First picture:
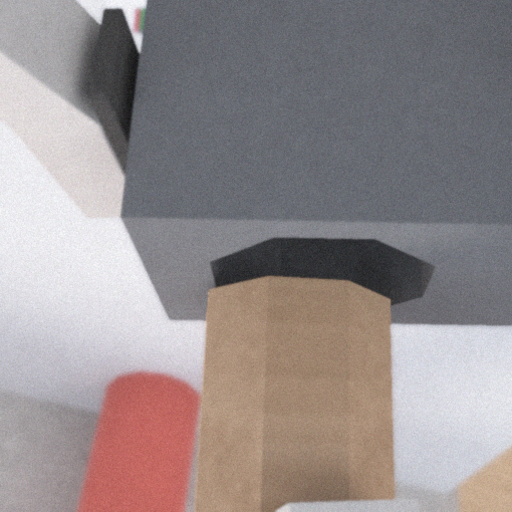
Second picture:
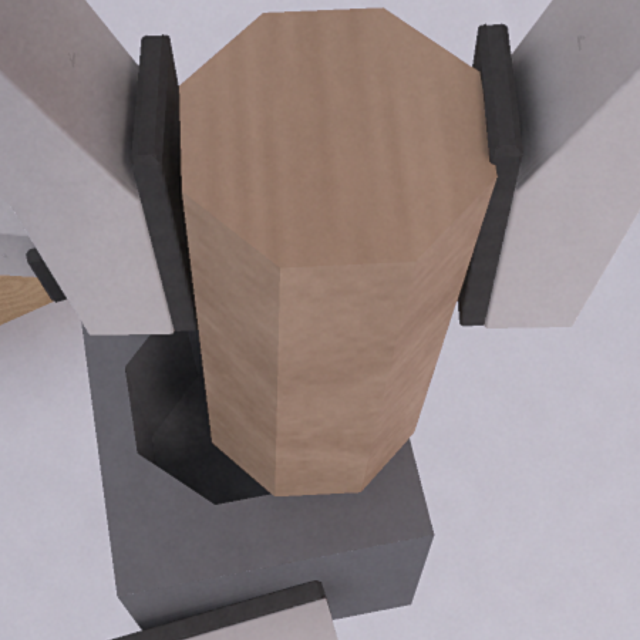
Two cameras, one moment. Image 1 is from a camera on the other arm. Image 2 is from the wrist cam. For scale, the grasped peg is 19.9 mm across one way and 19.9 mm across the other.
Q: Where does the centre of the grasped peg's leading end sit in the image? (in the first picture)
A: (296, 304)
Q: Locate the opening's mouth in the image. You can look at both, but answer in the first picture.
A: (321, 280)
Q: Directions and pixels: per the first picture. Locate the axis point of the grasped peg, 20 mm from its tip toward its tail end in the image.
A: (292, 490)
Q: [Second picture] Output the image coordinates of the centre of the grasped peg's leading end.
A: (310, 398)
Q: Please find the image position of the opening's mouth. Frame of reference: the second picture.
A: (242, 388)
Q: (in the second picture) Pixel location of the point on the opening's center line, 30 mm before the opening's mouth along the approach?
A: (219, 241)
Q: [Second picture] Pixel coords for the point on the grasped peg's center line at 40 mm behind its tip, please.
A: (330, 176)
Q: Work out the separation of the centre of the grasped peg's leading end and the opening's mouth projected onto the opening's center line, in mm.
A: 0.6 mm
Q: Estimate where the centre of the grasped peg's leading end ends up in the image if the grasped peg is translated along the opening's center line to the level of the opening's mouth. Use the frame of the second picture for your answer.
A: (310, 400)
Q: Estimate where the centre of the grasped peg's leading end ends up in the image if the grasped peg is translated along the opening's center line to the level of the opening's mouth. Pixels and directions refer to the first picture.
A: (296, 299)
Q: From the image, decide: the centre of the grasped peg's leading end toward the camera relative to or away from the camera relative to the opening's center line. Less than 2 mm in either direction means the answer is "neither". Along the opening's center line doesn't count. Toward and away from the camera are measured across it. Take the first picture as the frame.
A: away
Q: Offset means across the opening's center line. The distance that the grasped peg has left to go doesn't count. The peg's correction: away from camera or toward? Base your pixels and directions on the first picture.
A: Toward the camera.
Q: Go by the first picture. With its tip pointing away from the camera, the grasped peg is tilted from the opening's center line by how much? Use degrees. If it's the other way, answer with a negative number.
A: -2.5
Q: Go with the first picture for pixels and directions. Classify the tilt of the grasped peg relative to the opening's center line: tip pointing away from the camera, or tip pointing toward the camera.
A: toward
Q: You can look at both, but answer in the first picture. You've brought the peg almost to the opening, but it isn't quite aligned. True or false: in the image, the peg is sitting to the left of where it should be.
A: True
